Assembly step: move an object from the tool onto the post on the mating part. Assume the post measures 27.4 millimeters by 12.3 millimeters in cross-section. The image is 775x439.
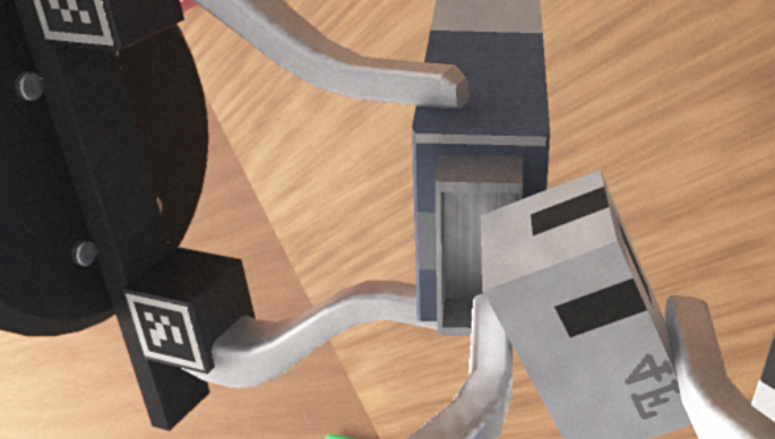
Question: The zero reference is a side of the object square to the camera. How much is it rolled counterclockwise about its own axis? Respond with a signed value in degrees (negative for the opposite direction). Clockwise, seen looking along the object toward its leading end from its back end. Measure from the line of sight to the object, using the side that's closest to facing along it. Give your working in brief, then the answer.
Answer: Across its leading end, its midline runs from [525, 300] to [638, 258]
Square to the camera, that would run from [521, 290] to [641, 269]
So it's rolled about 13° counterclockwise
=> 13

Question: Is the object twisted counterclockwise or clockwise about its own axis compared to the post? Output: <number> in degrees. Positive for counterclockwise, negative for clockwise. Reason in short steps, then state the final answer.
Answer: Across its leading end, its midline runs from [525, 300] to [638, 258]
Matched to the post, that would run from [520, 279] to [641, 280]
So it's rolled about 25° counterclockwise
=> 25

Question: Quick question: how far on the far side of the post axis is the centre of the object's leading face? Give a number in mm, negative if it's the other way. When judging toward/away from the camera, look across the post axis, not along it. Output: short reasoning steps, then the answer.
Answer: Leading end at [581, 279], post at [478, 263]
Gap along the axis ≈ 0.7 mm
Pushed straight on, it lands at [581, 277]
Its miss has a component of 16.9 px away from the camera
Scale that way ≈ 5.55 px/mm
Offset = 16.9 / 5.55 = 3.0 mm
=> 3.0

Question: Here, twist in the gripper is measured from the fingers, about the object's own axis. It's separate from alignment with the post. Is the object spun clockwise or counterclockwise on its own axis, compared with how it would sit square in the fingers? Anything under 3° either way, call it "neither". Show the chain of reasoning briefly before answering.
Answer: Across its leading end, its midline runs from [525, 300] to [638, 258]
Square in the fingers, that would run from [520, 279] to [641, 280]
So it's rolled about 25° counterclockwise
=> Counterclockwise

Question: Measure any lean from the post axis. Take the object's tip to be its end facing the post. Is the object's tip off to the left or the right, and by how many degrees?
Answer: The left, 2°

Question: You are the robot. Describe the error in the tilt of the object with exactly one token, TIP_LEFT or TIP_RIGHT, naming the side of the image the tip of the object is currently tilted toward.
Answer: TIP_LEFT

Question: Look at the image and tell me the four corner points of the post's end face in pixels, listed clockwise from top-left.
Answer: [435, 181], [522, 183], [516, 337], [437, 335]

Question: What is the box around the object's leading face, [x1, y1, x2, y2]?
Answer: [480, 168, 673, 377]

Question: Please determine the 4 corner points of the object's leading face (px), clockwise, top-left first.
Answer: [480, 214], [599, 168], [673, 339], [565, 377]

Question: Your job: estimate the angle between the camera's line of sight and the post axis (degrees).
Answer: 34°

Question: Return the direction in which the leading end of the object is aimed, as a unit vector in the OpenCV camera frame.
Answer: [-0.04, -0.54, 0.84]

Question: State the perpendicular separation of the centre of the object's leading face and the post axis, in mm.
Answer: 15.6 mm
